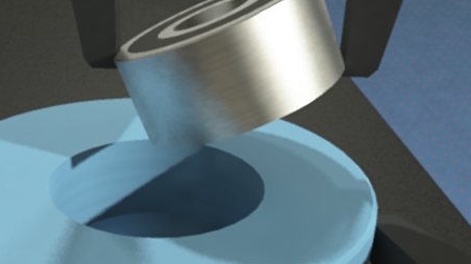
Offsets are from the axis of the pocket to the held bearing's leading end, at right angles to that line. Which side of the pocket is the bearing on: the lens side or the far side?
the far side
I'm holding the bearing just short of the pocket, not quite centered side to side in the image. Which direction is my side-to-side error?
Rightward.
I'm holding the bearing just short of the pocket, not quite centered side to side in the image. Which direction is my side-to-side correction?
Leftward.
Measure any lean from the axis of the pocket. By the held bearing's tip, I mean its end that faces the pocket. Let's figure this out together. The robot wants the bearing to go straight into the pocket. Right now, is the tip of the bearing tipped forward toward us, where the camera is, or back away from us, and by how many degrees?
Forward toward us, 4 degrees.
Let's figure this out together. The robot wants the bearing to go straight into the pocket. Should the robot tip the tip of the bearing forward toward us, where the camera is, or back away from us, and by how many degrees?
Back away from us, 4 degrees.
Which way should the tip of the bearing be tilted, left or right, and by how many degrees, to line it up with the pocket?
Left, 24 degrees
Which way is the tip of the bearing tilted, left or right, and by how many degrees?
Right, 24 degrees
